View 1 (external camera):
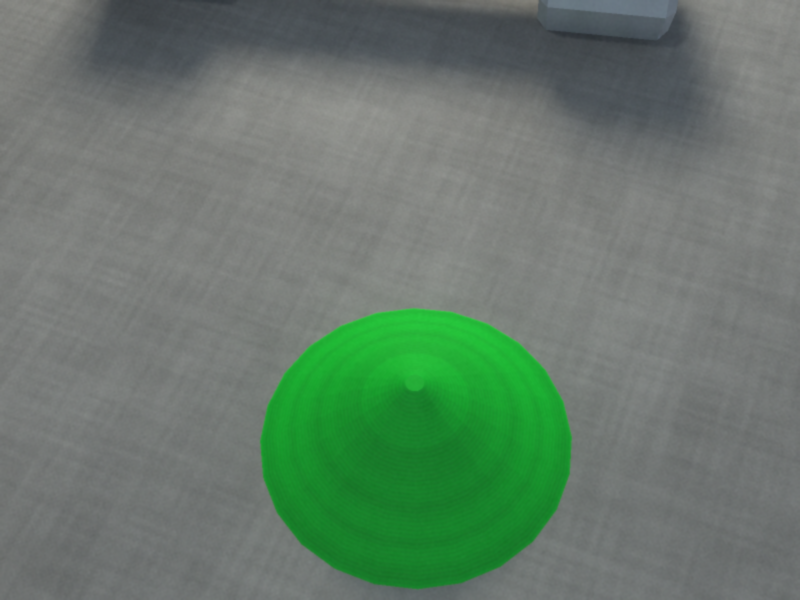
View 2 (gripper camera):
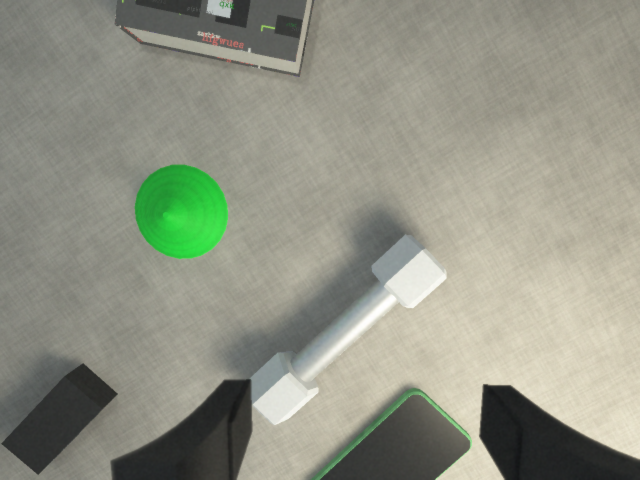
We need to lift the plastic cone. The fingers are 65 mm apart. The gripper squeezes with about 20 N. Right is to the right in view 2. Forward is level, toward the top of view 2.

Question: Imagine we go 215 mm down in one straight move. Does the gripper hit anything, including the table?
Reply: Yes.
